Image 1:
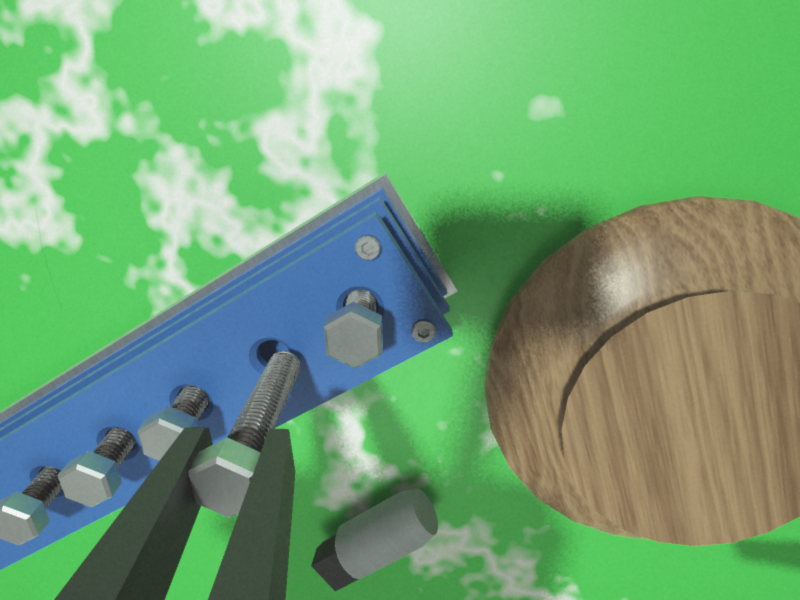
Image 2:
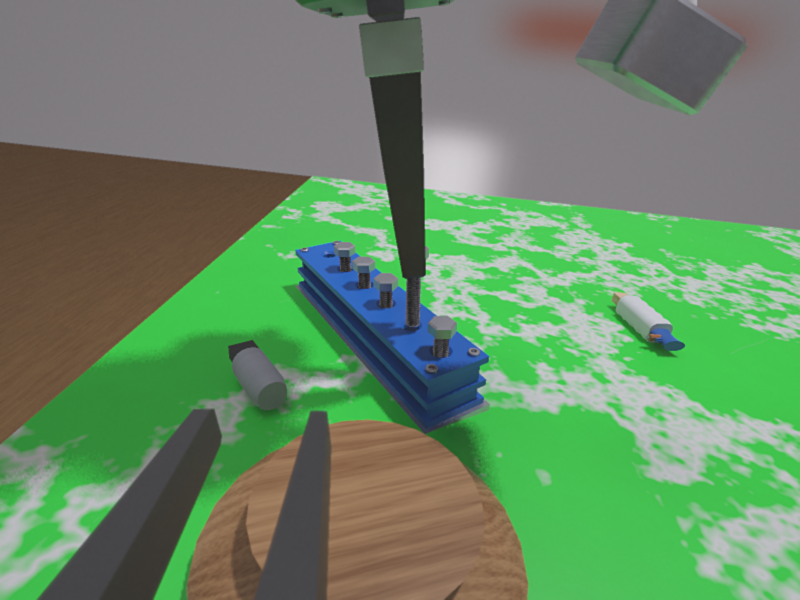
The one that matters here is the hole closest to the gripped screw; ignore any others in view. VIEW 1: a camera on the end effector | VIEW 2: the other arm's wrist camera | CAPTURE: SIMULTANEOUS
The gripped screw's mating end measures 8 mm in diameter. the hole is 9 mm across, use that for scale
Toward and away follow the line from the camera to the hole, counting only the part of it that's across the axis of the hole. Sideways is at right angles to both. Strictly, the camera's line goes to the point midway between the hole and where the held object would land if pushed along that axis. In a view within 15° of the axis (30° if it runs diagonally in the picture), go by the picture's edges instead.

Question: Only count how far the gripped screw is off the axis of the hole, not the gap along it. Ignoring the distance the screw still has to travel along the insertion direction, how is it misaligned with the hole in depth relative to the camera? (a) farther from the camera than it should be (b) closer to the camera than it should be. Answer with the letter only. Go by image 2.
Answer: b

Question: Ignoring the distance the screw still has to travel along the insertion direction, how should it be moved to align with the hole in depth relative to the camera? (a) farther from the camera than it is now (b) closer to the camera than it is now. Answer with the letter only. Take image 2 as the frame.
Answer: a

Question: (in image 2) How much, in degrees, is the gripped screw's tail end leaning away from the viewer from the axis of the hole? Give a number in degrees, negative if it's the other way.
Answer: 2
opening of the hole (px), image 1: [271, 358]
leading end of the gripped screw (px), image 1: [285, 363]
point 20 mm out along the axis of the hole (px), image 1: [250, 402]
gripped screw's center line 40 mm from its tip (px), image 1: [230, 475]
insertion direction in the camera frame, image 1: [0.03, -0.41, 0.91]
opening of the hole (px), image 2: [411, 325]
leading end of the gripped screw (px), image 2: [412, 323]
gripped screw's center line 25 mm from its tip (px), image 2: [413, 281]
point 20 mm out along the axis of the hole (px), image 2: [412, 293]
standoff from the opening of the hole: 3.8 mm
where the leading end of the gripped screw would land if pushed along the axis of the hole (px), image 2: [412, 329]
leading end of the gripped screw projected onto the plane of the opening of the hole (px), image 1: [288, 356]
